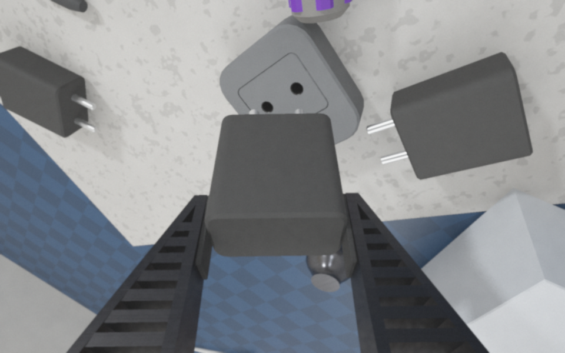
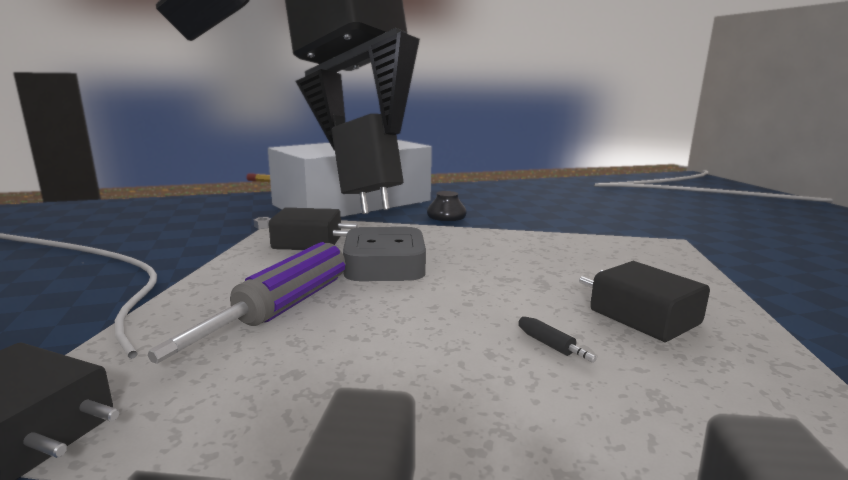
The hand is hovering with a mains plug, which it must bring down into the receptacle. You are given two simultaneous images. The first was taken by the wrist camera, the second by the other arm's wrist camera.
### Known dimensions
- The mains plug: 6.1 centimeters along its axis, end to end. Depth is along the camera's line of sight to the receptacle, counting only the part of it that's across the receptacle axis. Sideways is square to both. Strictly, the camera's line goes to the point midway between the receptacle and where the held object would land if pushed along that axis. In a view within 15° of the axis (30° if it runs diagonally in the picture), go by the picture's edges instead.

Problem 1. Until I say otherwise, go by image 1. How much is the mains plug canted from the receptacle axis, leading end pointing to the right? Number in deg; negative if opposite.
-20
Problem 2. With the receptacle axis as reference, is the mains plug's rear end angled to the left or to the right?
Right
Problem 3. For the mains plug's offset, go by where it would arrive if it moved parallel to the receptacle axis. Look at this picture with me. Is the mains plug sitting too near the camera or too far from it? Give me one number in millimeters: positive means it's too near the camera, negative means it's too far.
+6 mm
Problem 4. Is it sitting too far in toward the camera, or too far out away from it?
Too far in toward the camera
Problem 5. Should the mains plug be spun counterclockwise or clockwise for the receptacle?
Counterclockwise
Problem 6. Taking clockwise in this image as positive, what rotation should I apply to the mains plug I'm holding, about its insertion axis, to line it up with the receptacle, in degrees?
-39°
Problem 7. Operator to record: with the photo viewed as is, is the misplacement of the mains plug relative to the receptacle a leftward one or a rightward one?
Rightward
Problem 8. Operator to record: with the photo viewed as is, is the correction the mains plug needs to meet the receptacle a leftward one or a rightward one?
Leftward
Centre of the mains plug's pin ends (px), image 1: (276, 112)
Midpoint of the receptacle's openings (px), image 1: (281, 98)
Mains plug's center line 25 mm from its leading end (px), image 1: (276, 154)
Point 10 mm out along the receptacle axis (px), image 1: (274, 107)
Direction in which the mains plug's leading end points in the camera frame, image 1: [-0.01, -0.75, 0.66]
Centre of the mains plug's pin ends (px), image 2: (375, 211)
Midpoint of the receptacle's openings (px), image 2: (385, 240)
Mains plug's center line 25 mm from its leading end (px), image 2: (370, 174)
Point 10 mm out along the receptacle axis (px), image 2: (385, 227)
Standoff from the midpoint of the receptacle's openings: 21 mm
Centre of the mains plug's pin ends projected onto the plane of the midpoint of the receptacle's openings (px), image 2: (376, 241)
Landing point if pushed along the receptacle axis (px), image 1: (291, 91)
